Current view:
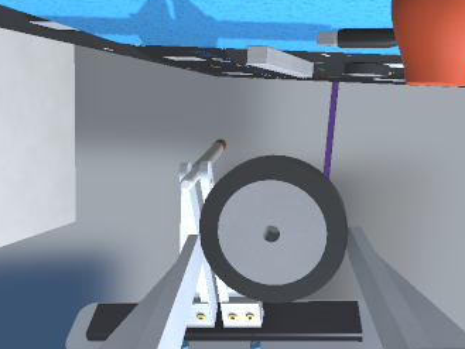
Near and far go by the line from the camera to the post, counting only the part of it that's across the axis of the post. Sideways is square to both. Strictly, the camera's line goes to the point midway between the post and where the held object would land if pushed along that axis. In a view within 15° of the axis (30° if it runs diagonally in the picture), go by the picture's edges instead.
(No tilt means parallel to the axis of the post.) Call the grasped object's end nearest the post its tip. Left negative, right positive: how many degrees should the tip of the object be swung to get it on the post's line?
-5°
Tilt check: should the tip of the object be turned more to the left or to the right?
left
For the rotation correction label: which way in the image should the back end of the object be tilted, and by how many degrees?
Right, 5°
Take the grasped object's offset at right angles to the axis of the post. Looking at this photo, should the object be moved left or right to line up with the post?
It should be moved left.
